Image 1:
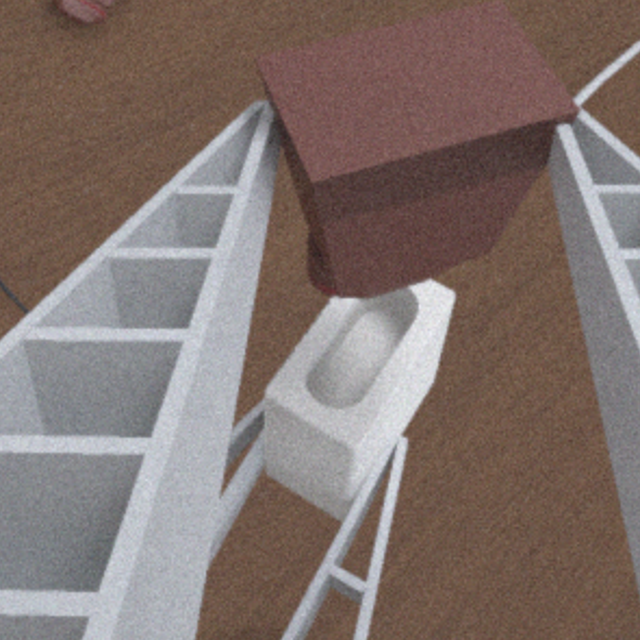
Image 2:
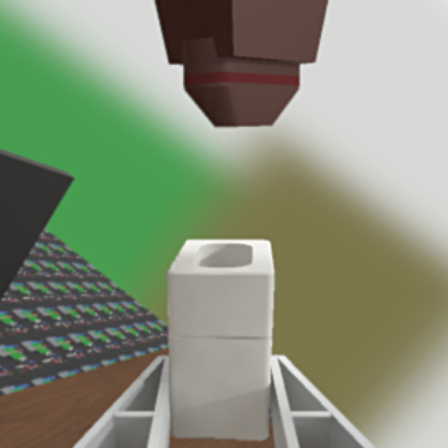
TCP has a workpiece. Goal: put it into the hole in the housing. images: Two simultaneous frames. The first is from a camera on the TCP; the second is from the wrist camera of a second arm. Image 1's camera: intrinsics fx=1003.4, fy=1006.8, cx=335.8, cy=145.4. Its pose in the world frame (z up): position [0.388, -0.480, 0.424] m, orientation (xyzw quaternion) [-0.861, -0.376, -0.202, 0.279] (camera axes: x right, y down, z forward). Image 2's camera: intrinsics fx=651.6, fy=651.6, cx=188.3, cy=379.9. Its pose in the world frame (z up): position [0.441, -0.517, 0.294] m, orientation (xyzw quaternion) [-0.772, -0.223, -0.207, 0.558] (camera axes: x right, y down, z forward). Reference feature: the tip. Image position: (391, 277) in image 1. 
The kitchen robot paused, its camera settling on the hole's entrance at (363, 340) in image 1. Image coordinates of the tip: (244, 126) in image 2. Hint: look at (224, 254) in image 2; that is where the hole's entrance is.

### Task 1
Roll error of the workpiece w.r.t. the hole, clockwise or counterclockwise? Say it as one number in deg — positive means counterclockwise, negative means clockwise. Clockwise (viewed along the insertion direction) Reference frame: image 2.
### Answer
-38

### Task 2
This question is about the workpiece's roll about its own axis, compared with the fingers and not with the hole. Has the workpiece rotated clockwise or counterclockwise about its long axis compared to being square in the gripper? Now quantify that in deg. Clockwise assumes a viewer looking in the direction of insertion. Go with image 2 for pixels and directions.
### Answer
23° counterclockwise

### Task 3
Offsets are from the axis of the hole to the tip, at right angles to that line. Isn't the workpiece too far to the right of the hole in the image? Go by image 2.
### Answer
Yes

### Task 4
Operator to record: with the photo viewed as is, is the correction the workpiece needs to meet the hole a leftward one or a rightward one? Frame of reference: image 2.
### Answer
Leftward

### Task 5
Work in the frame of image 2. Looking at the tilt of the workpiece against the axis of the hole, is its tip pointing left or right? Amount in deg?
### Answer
1° right

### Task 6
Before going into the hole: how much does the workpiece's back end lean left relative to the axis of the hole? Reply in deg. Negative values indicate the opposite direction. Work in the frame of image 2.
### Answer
1
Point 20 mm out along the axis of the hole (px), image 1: (372, 277)
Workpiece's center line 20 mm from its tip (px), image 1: (400, 197)
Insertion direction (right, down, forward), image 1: [-0.05, 0.66, 0.75]
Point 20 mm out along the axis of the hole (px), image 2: (225, 148)
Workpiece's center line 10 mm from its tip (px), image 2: (244, 67)
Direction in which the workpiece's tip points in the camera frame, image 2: [0.03, 0.93, 0.35]
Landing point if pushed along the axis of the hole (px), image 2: (241, 254)
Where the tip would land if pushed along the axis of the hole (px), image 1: (379, 353)

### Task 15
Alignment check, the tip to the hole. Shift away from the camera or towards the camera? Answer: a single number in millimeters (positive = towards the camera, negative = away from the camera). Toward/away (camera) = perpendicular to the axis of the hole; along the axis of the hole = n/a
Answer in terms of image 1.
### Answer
-1.9

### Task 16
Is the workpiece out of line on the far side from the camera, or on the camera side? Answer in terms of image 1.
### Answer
On the camera side, 1.9 mm.
